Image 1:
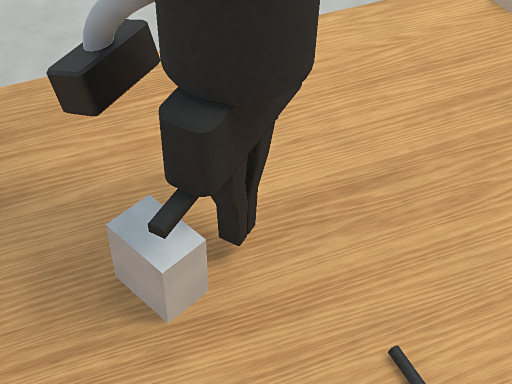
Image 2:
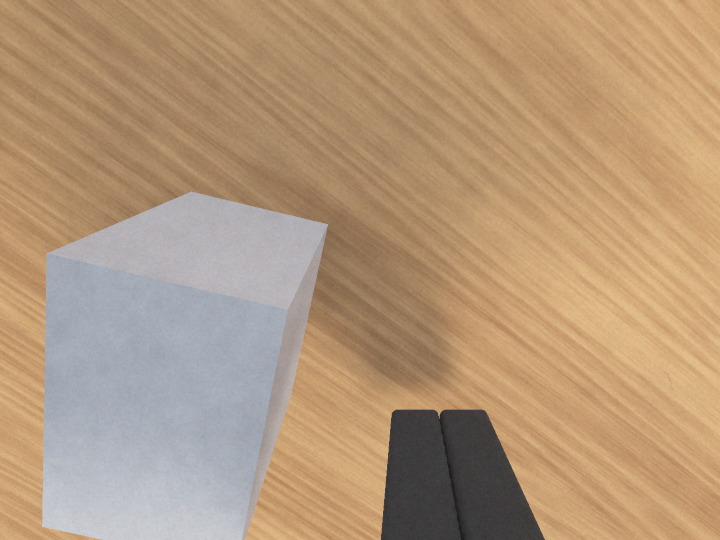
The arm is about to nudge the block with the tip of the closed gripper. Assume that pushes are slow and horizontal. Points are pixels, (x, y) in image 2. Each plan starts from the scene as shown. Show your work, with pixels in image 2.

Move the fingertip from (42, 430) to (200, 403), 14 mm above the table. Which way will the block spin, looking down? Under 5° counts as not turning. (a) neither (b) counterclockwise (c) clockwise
Center of mass: (210, 349)
Looking along the push, its line passes 14 mm right of the center of mass.
Pushing on the right turns it counterclockwise.
Answer: b

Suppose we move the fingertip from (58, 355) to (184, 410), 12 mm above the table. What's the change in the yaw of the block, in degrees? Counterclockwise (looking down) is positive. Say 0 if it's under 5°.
Center of mass: (210, 349)
Looking along the push, its line passes 22 mm right of the center of mass.
Pushing on the right turns it counterclockwise.
Answer: 45
